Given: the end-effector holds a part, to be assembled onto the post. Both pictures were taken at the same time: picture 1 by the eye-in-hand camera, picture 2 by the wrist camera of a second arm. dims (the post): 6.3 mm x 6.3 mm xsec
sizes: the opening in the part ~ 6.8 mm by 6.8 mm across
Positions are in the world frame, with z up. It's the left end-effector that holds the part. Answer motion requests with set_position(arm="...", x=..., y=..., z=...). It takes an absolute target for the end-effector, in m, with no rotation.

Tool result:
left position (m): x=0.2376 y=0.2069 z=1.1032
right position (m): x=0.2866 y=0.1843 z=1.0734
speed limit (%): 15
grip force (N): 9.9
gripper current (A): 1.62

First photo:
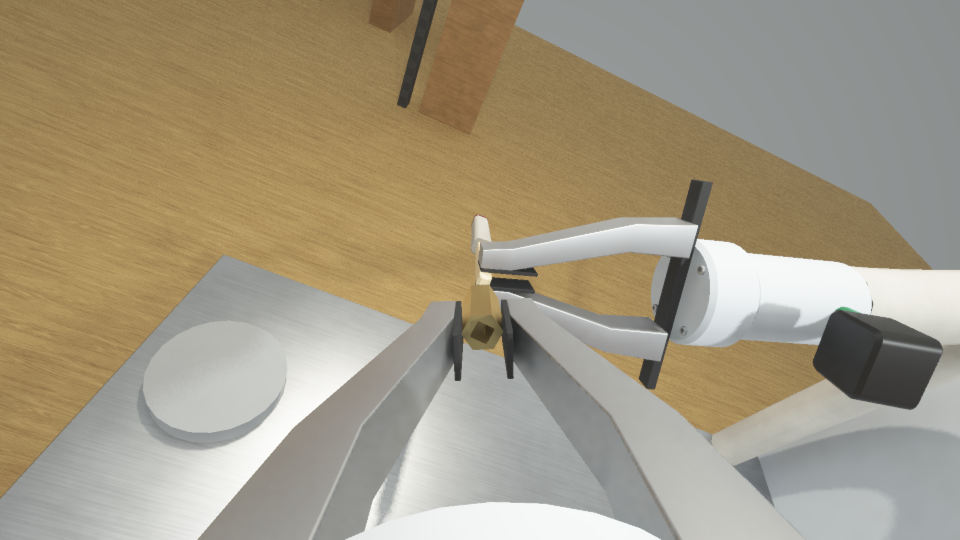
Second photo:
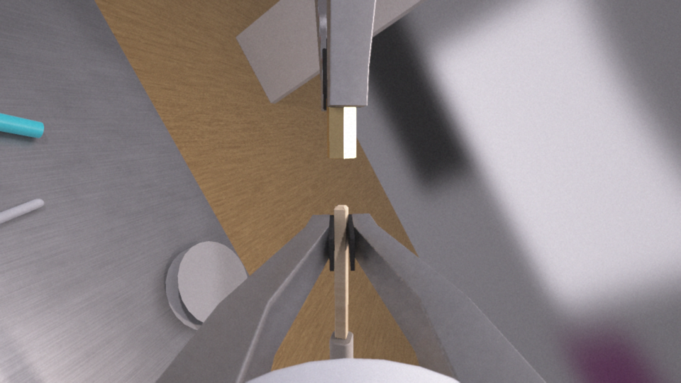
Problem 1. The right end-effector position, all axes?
x=0.2866 y=0.1843 z=1.0734
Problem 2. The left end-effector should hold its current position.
set_position(arm="left", x=0.2376, y=0.2069, z=1.1032)
